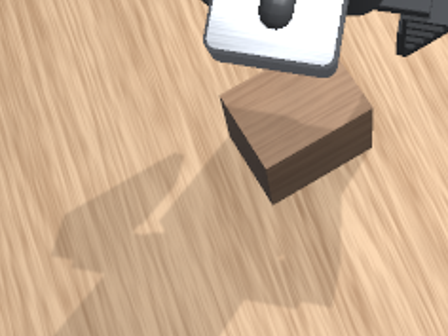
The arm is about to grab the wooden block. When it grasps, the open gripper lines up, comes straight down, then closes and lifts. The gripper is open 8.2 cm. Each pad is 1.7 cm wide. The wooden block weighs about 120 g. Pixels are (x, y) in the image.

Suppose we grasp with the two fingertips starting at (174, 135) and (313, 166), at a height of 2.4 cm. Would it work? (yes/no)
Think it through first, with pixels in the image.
Way in: a finger hits the wooden block at (318, 131).
Answer: no
